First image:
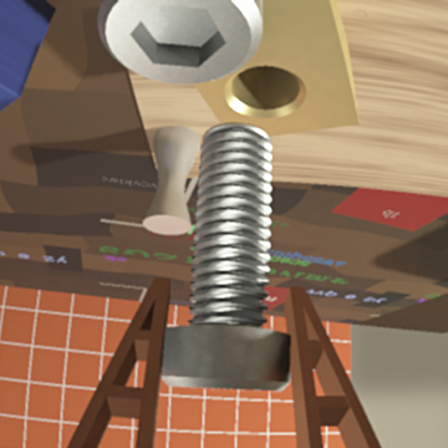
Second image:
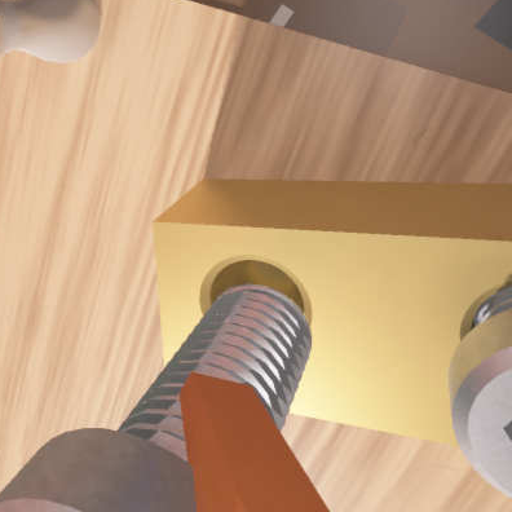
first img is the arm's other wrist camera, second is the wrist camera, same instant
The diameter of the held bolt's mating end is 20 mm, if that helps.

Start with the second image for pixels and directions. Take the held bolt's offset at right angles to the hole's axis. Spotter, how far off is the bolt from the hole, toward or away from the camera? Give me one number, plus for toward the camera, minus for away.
+8.3 mm

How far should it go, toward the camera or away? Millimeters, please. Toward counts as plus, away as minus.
-8.3 mm

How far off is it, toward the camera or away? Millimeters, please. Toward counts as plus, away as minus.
+8.3 mm

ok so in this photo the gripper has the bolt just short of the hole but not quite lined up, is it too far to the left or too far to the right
too far to the right

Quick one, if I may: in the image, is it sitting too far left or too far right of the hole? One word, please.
right

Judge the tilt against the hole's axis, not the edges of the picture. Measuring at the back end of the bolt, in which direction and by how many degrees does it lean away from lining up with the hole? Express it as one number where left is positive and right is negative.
+2°

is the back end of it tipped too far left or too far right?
left

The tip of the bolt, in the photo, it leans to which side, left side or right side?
right
